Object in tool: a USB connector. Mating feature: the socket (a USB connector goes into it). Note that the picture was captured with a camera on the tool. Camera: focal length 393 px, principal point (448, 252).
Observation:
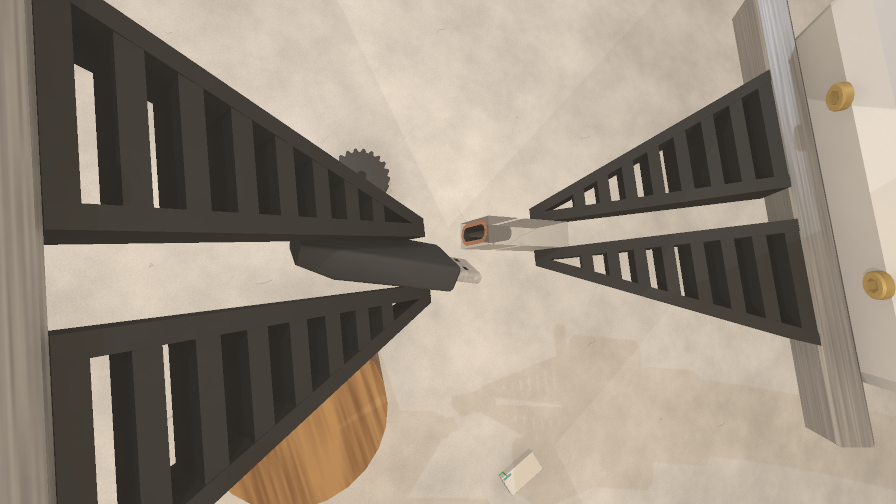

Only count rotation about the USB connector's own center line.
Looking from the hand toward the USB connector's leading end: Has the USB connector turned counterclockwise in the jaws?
No

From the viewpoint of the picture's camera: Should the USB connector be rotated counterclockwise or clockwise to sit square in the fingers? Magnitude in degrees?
31.5 deg counterclockwise
